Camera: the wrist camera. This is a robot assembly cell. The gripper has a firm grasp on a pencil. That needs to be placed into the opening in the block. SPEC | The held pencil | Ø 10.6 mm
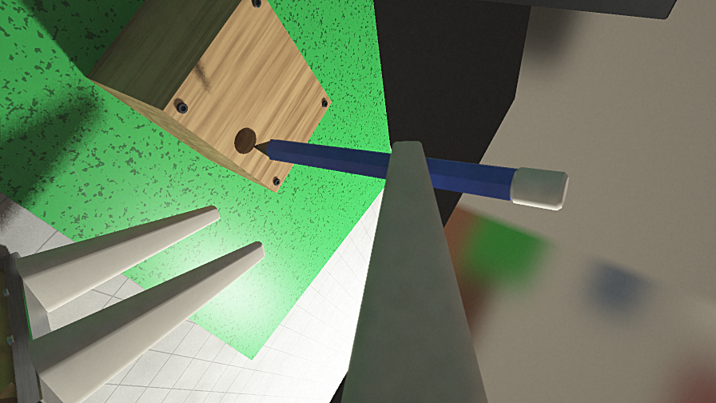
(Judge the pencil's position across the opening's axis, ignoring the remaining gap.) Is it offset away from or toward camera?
Toward

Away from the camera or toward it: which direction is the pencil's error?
Toward the camera.

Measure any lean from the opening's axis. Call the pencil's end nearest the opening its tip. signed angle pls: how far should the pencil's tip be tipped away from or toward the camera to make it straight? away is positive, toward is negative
-7.3°

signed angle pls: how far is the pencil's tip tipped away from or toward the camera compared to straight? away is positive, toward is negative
+7.3°

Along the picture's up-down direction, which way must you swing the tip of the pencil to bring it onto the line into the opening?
Upward

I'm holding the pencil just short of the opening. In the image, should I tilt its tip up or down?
Up

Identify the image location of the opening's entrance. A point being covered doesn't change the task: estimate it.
(245, 140)

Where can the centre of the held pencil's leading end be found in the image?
(254, 146)

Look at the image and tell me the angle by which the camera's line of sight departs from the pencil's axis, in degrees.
38.5

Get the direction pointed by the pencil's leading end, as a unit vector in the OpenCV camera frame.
[-0.81, -0.18, 0.56]

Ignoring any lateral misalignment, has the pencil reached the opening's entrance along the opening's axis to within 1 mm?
No

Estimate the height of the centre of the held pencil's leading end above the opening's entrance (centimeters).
1.47

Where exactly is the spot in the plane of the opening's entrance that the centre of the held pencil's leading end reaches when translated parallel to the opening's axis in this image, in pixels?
(234, 138)

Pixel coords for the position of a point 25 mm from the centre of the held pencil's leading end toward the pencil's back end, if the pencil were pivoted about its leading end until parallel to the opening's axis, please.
(293, 162)
